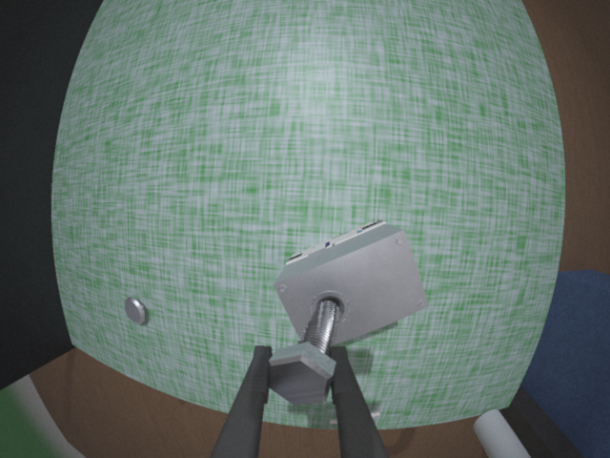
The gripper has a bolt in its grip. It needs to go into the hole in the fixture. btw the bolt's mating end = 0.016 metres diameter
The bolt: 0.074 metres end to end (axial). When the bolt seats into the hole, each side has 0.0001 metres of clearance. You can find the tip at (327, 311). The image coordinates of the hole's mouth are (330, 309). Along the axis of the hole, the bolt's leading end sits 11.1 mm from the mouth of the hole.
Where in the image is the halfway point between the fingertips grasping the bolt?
(300, 353)
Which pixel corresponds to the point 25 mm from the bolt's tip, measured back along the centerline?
(320, 329)
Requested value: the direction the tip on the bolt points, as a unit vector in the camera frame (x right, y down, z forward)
[0.25, -0.08, 0.97]
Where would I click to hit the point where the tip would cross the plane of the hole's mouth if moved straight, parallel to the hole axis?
(328, 305)
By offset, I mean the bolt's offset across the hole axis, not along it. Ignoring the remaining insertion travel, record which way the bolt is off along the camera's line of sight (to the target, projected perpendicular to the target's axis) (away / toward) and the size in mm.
Toward, 3.2 mm
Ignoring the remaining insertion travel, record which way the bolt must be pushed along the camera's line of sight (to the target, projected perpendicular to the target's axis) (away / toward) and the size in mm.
Away, 3.2 mm
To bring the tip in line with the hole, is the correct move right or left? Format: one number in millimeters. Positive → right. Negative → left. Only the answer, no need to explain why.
1.5
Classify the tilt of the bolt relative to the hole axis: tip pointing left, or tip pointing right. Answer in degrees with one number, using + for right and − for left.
8
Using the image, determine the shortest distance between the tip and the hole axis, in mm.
3.5
